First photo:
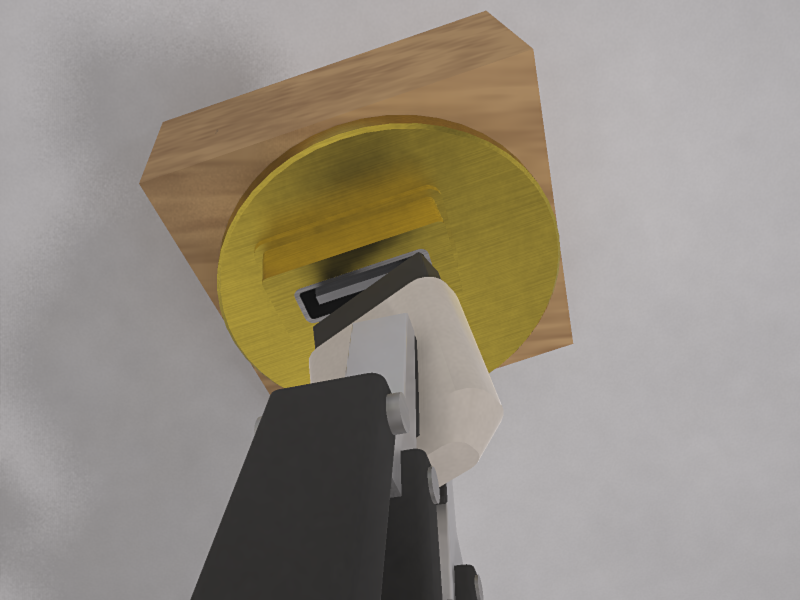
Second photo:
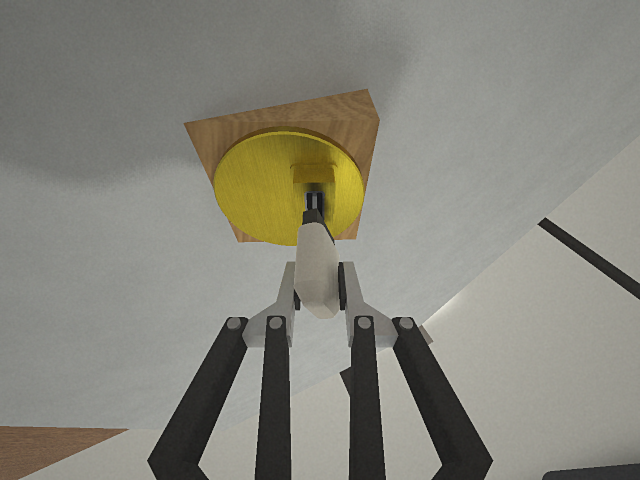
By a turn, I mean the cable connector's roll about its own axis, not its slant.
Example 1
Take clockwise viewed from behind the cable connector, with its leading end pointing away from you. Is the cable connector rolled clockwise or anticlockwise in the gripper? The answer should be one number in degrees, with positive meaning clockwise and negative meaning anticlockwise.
-21
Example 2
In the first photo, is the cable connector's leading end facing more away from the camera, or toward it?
away
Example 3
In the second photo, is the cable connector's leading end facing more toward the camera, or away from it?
away
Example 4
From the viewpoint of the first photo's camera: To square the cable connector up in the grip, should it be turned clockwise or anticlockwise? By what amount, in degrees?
clockwise, 21 degrees
